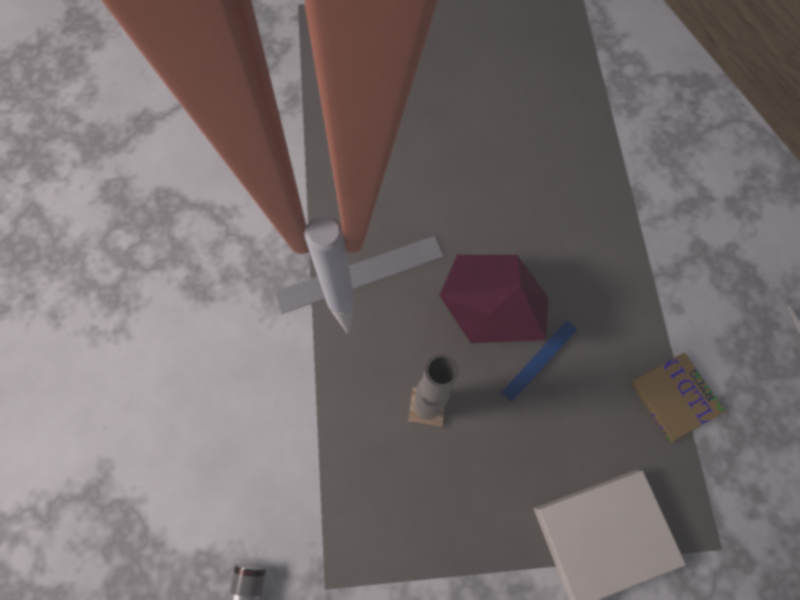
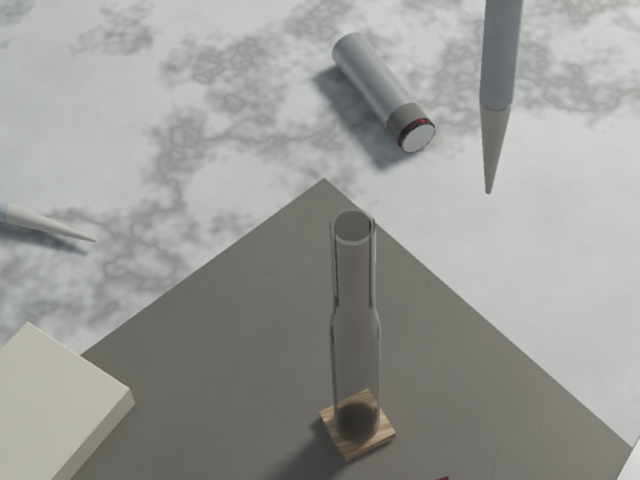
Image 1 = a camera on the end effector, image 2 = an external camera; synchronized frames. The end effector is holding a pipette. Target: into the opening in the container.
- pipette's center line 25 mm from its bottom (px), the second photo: (492, 139)
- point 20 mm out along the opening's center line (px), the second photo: (351, 185)
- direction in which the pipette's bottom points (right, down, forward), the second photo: [0.07, 0.55, 0.83]
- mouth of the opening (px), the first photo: (441, 370)
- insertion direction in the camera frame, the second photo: [0.04, 0.56, 0.82]
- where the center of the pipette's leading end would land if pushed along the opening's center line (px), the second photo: (487, 196)
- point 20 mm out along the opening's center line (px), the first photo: (445, 361)
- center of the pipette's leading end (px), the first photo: (348, 331)
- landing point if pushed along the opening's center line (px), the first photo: (348, 332)
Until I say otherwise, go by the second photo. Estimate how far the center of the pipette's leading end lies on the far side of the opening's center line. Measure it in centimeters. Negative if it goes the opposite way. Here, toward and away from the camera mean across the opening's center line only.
1.36
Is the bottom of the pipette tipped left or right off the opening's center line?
right
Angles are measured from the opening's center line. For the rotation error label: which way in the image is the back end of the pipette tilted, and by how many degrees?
Left, 2°
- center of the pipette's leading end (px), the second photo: (488, 191)
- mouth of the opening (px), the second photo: (352, 226)
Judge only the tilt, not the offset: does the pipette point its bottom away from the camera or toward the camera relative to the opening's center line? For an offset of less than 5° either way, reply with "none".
none
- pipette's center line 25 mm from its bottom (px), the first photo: (344, 314)
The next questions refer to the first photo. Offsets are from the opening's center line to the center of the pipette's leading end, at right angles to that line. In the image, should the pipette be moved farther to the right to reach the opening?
Yes
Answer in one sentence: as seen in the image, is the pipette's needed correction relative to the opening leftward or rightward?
Its needed correction is rightward.
